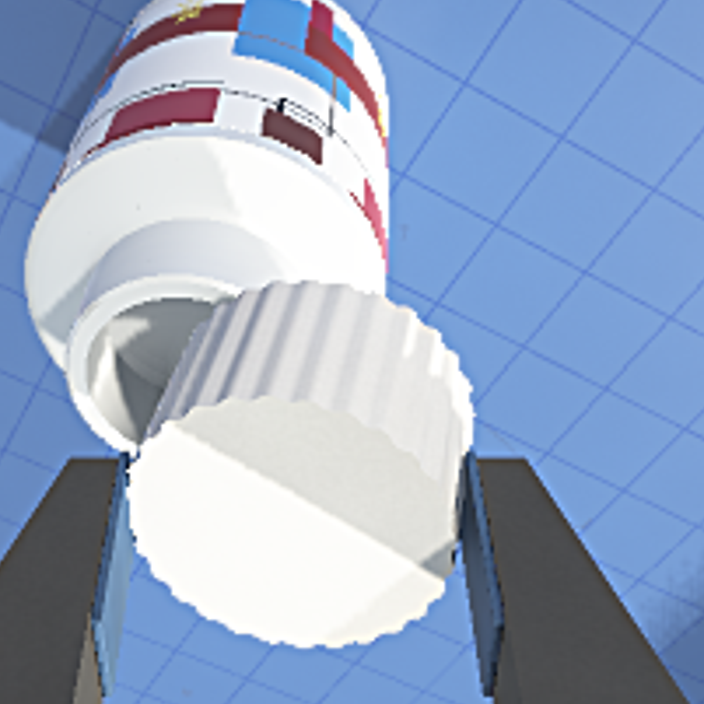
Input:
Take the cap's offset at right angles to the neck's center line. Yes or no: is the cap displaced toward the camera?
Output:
Yes

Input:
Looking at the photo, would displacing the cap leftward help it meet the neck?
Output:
Yes

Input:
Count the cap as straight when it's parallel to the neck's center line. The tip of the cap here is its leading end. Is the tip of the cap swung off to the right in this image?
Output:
Yes.

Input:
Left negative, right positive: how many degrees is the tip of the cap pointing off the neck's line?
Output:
7°

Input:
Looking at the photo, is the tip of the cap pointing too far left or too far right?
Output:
It's pointing too far right.
